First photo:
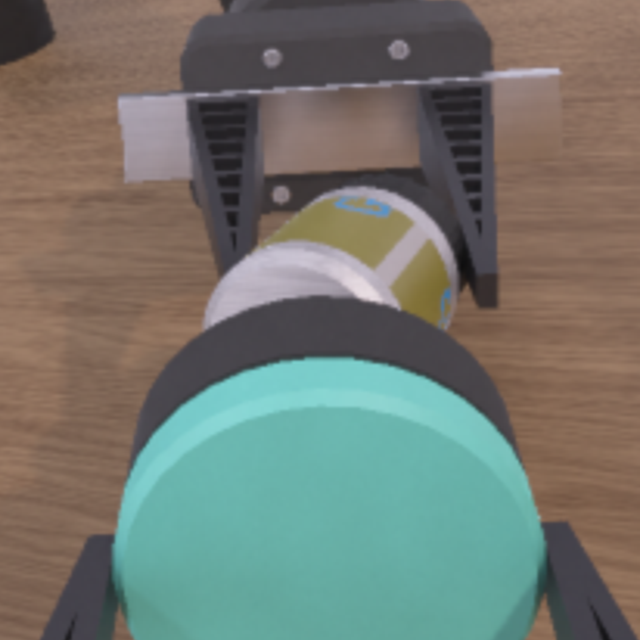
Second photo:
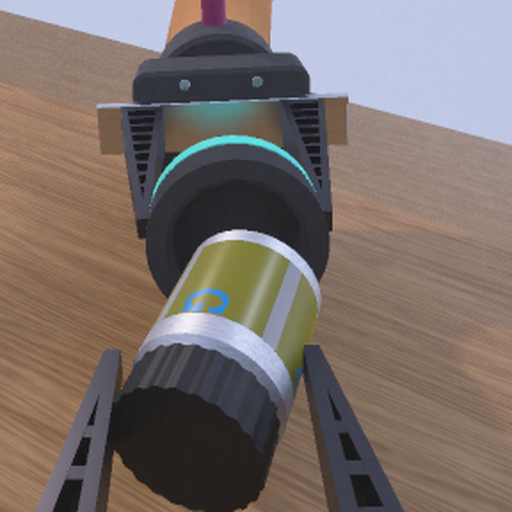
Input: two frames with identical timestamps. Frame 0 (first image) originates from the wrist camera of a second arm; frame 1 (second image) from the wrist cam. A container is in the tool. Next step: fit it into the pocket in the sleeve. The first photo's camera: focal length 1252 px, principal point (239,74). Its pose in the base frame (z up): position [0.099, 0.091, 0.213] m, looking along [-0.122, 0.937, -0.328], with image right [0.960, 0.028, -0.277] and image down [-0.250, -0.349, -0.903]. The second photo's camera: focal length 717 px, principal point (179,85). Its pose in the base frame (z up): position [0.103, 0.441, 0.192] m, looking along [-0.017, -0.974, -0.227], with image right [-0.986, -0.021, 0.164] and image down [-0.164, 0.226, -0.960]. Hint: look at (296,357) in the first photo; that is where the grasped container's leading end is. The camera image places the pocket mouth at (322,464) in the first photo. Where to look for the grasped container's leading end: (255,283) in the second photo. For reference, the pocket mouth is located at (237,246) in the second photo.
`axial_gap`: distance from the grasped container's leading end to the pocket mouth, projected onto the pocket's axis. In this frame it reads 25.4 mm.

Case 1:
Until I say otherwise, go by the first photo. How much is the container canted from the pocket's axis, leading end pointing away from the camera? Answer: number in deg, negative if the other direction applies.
-9
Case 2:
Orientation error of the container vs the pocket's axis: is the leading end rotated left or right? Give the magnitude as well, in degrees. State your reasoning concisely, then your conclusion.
Leading end at (296,357)
50 mm back along its center line: (381,260)
If it were straight, that would be at (294,221)
The difference has a component of 85.5 px right
At about 4.99 px/mm, that's 85.5 / 4.99 = 17.1 mm
Its back end leans asin(17.1 / 50) = 20° that way, so its leading end points left
Answer: 20° left
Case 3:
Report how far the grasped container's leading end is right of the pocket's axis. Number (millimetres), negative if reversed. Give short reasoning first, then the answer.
Leading end at (296,357), pocket at (322,464)
Gap along the axis ≈ 25.4 mm
Pushed straight in, it lands at (298,453)
Its miss has a component of 23.9 px left
Scale that way ≈ 6.91 px/mm
Offset = 23.9 / 6.91 = 3.5 mm
Answer: -3.5
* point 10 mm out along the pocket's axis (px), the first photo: (320,422)
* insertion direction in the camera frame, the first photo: [-0.03, 0.33, -0.94]
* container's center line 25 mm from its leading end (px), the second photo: (227,349)
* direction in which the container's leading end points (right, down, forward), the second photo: [0.35, -0.39, 0.85]
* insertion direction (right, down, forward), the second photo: [0.02, -0.24, 0.97]
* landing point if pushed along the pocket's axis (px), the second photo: (248,239)
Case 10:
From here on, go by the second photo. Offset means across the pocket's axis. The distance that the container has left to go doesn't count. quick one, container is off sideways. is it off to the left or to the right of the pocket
to the right
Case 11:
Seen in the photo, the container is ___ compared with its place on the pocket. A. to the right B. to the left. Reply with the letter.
A
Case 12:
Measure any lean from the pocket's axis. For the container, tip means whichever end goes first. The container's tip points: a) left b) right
b
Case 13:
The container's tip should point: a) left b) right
a
